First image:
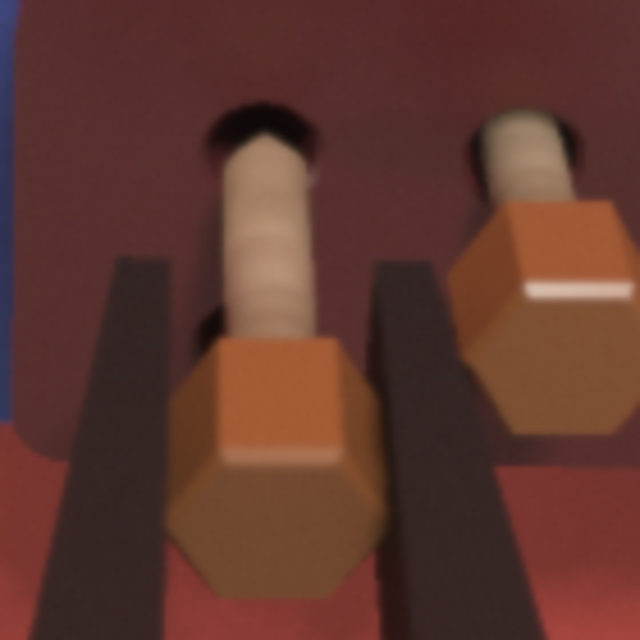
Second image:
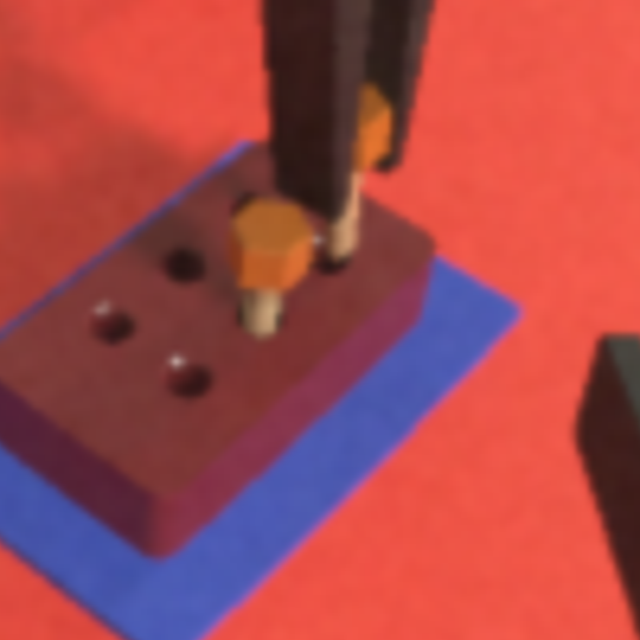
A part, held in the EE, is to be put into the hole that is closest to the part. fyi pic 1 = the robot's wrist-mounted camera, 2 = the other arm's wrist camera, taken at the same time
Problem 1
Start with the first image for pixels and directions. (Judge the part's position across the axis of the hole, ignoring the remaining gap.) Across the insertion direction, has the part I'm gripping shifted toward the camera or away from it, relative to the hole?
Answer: It has shifted toward the camera.
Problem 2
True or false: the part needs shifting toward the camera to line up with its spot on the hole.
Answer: False
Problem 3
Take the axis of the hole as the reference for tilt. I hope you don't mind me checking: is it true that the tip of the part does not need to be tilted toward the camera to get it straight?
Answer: Yes
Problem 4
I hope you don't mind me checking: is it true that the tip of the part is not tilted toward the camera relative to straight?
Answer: No
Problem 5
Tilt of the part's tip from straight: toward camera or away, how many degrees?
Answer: Toward, 4°
